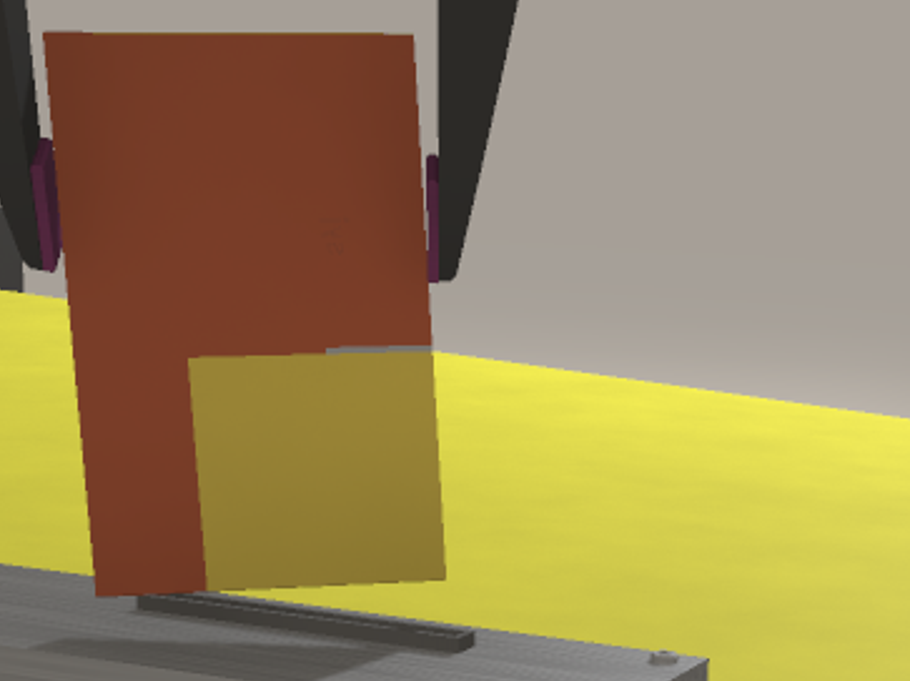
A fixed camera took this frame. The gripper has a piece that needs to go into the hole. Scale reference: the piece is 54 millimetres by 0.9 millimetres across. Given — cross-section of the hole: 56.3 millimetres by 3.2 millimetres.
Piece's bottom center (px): (274, 588)
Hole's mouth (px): (303, 612)
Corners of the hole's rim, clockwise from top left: (147, 594), (159, 590), (464, 631), (455, 635)
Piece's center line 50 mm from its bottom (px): (250, 272)
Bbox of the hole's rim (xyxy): [147, 590, 464, 635]
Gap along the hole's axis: 4.7 mm
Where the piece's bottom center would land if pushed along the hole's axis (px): (274, 616)
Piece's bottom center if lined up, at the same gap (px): (303, 584)
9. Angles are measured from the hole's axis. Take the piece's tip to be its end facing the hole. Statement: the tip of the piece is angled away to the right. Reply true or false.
true
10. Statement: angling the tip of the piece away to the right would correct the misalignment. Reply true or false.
false
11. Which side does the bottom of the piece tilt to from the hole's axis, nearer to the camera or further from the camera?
Nearer
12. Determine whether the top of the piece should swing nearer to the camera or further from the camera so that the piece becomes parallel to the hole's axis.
Nearer
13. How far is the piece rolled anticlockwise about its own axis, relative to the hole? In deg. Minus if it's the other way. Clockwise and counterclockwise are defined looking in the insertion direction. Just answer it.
+29
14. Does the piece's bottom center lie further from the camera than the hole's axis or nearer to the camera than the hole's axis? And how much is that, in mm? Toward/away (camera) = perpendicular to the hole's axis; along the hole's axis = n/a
Nearer, 3.1 mm
